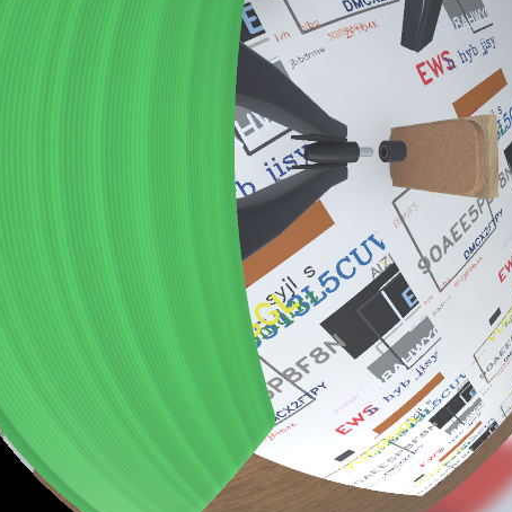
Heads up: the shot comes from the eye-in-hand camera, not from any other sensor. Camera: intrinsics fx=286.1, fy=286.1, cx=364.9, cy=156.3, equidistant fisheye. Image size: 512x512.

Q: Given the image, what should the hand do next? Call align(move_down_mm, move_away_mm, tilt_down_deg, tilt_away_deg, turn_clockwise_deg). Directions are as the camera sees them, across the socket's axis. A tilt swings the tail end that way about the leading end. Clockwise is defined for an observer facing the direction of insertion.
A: align(0.0, 0.1, 1, 1, 0)
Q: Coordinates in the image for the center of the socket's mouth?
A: [383, 151]
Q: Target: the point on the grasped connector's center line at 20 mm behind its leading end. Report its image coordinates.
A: [339, 152]
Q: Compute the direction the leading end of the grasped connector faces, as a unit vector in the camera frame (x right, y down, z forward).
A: [0.86, -0.02, 0.51]
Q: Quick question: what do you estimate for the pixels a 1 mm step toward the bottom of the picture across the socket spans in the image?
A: 1.7
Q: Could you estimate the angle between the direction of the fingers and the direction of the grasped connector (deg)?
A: 44
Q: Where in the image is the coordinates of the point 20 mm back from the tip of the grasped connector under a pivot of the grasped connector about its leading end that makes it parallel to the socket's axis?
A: [339, 152]
